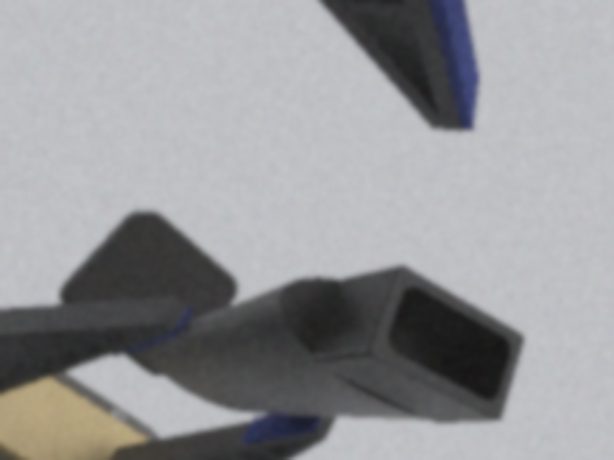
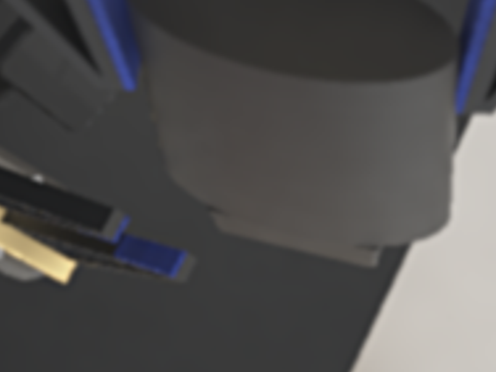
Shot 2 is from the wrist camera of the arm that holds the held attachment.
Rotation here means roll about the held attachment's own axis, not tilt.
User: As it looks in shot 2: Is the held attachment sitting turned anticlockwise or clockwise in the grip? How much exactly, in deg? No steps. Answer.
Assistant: 9° clockwise
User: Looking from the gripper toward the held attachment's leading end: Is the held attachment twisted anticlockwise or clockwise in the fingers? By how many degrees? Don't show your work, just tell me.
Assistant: 9° clockwise
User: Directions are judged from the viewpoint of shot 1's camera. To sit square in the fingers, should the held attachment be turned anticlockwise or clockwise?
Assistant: Clockwise
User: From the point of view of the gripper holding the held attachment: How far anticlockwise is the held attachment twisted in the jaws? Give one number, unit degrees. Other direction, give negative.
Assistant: -9
